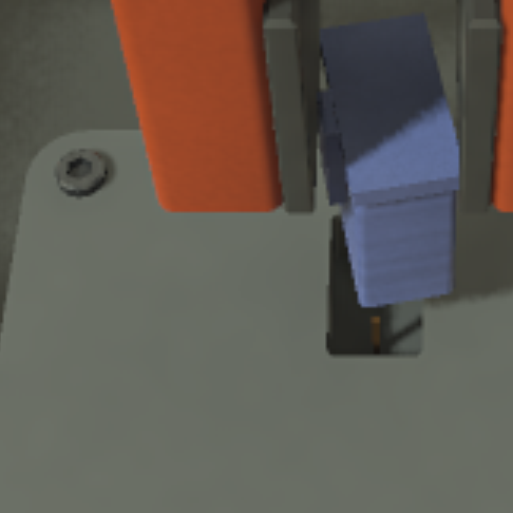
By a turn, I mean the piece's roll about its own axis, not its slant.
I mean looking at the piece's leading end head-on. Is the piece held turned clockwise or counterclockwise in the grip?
Clockwise
